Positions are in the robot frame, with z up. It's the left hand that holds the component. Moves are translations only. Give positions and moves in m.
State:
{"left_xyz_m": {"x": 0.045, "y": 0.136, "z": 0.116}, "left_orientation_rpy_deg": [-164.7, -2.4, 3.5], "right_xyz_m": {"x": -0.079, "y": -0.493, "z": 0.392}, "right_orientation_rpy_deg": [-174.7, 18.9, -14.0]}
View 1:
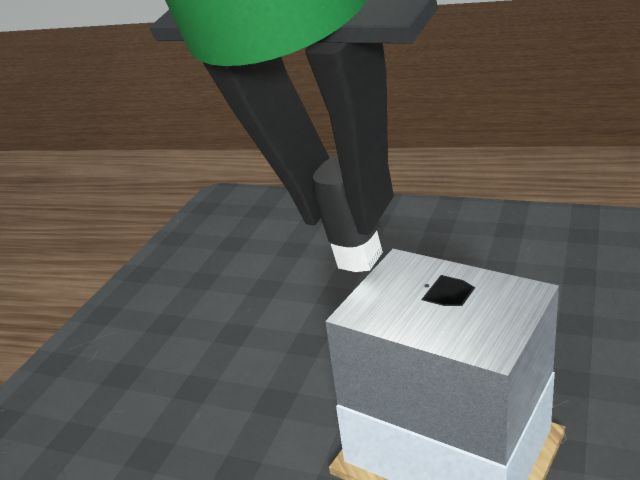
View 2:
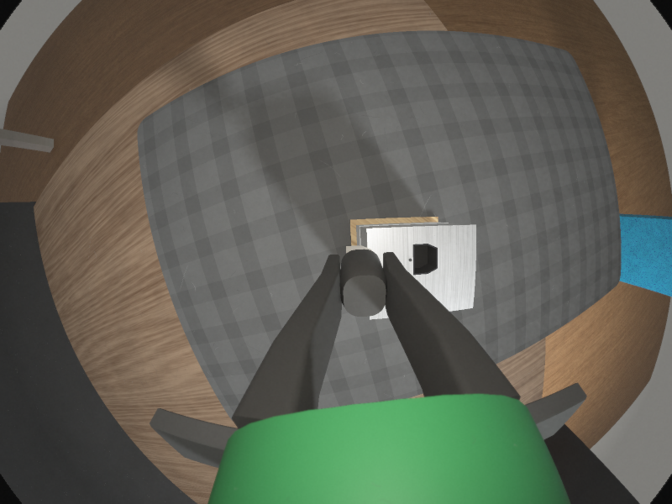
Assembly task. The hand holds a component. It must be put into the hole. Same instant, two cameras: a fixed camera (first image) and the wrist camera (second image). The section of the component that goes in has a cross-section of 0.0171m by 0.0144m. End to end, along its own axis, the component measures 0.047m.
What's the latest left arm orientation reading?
[-164.7, -2.4, 3.5]
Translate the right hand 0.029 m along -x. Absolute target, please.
{"x": -0.108, "y": -0.493, "z": 0.392}
